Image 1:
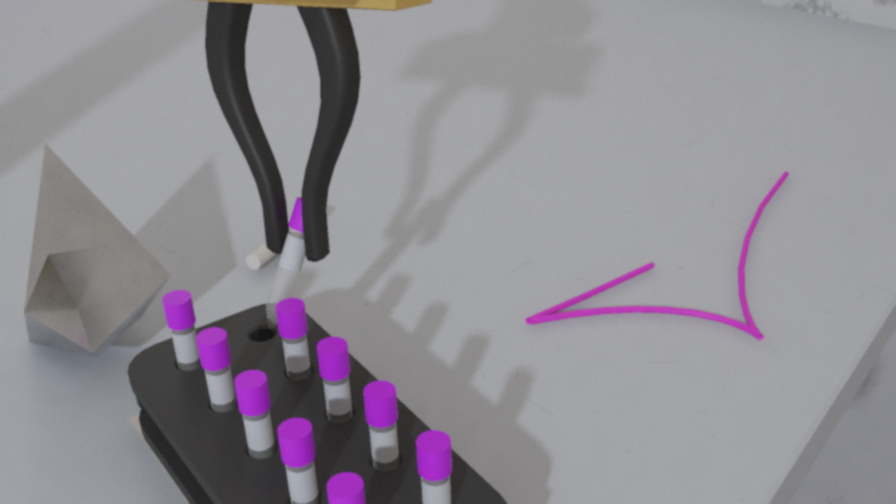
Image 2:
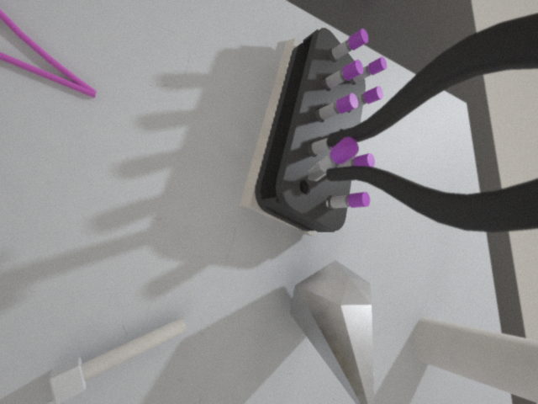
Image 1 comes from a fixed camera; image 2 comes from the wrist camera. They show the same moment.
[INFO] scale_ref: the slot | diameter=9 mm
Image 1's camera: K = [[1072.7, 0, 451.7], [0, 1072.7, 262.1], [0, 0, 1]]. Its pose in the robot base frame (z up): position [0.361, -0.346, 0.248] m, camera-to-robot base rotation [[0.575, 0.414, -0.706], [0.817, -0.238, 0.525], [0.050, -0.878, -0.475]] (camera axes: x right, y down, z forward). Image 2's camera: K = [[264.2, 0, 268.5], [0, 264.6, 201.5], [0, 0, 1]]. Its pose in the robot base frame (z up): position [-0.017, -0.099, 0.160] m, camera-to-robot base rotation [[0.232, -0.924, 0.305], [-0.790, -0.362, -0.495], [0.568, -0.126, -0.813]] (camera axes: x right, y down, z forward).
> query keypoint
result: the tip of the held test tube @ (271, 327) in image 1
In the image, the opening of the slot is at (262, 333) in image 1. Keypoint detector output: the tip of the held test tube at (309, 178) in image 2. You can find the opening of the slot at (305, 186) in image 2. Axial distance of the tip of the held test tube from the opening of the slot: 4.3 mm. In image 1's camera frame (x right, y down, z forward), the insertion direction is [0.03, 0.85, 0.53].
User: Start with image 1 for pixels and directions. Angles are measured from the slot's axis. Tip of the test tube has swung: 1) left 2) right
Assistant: 1

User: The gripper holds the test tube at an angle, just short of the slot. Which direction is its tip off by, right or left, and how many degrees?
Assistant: Left, 24 degrees
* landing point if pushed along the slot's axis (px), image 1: (272, 336)

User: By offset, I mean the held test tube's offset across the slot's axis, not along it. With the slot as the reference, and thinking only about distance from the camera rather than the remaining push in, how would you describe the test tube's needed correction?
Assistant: Further from the camera

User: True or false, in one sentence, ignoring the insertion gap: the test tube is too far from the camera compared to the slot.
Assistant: False, it is not too far from the camera.

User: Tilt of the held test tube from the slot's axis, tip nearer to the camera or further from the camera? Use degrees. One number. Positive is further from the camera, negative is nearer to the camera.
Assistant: -12
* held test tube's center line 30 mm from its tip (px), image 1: (294, 251)
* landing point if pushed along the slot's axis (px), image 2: (304, 179)
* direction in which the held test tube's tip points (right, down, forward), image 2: [-0.24, 0.22, 0.95]
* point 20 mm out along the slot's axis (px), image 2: (330, 182)

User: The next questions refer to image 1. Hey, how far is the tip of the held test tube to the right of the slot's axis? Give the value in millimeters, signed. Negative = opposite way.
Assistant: 3.5
